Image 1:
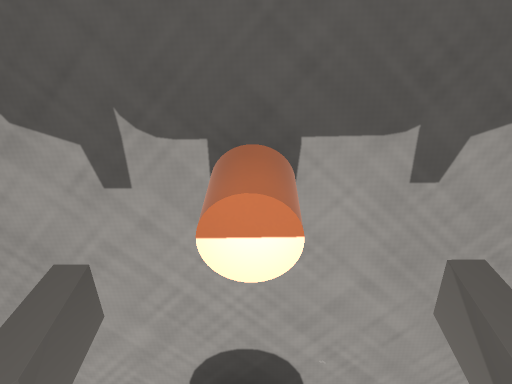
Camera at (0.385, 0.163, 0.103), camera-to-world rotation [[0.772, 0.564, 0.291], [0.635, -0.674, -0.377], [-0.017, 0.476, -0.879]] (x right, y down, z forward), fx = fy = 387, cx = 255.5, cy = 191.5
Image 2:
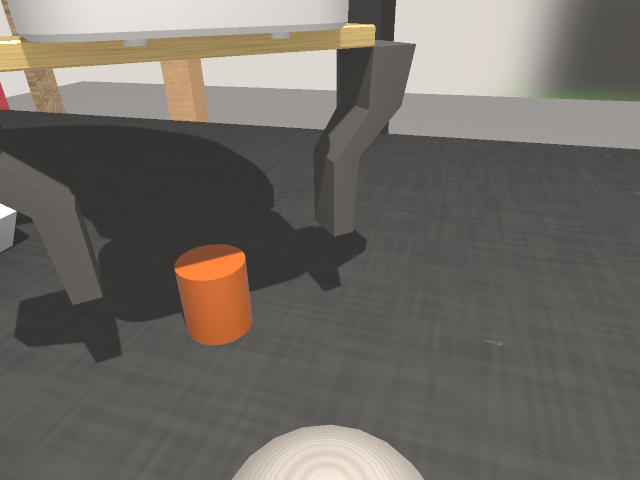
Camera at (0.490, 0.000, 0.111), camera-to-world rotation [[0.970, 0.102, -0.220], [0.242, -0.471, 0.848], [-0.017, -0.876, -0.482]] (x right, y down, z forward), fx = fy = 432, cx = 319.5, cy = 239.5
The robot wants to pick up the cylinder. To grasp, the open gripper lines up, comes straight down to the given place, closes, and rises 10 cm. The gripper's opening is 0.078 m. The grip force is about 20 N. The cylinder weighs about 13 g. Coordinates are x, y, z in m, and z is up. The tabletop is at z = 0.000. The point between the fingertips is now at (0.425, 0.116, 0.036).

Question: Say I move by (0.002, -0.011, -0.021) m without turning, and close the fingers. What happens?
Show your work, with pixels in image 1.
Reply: Open fingertips: (111, 266) and (381, 262)
Their height above the table: 0.015 m
Way in: clear.
The fingers overlap it by 0.014 m from their tips.
They only catch its edge, so the first finger pushes it aside.
Answer: A finger catches its edge, and pushes it aside.

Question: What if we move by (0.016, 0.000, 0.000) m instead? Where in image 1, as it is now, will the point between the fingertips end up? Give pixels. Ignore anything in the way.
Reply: (316, 322)
